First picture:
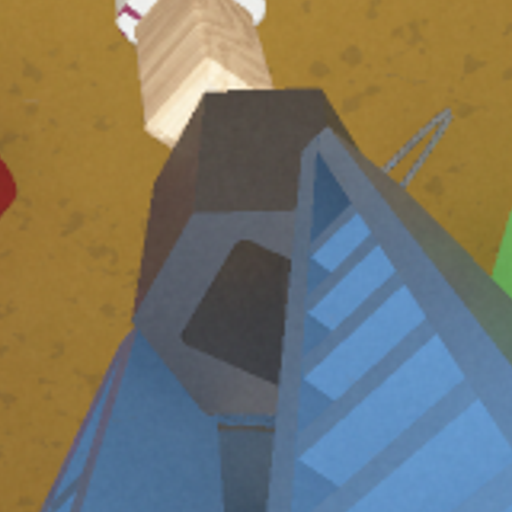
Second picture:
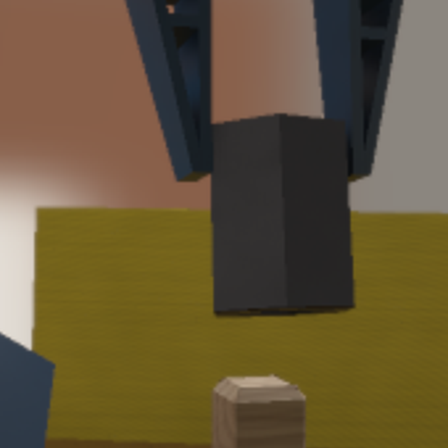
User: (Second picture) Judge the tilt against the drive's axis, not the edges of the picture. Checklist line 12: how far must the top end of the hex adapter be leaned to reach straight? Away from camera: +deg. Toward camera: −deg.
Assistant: -10°

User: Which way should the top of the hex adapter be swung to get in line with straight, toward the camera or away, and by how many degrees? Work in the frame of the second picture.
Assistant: Toward the camera, 10°

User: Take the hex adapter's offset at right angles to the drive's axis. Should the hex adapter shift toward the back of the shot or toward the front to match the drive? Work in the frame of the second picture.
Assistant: Toward the back

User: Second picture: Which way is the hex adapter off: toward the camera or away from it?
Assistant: Toward the camera, 2.8 mm.

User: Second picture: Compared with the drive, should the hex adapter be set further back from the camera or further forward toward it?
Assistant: Further back

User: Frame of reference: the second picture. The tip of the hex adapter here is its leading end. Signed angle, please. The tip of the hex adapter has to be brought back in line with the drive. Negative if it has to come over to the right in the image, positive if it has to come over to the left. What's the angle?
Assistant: 3°

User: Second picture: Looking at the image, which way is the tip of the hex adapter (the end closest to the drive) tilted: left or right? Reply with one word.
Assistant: right

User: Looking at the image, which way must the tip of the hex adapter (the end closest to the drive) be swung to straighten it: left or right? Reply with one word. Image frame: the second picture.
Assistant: left

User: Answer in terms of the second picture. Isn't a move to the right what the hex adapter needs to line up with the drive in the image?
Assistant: No
